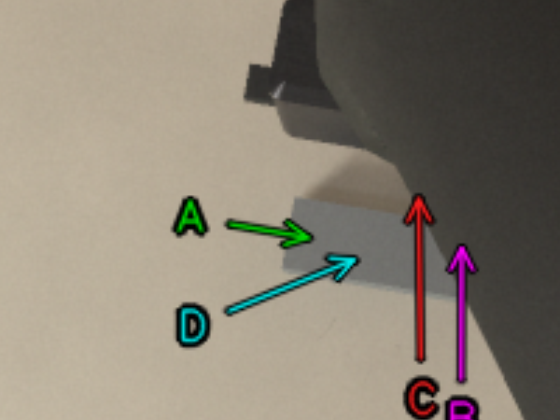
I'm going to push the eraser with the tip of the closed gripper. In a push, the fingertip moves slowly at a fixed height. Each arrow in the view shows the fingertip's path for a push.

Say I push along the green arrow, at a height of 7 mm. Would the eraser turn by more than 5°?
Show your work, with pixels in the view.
The push goes from (229, 224) to (307, 237).
In the view, it goes mostly right.
The center of mass is at (378, 250).
The push's line passes through the center of mass.
Pushing right, through the center of mass, slides it with almost no turn.
Answer: No
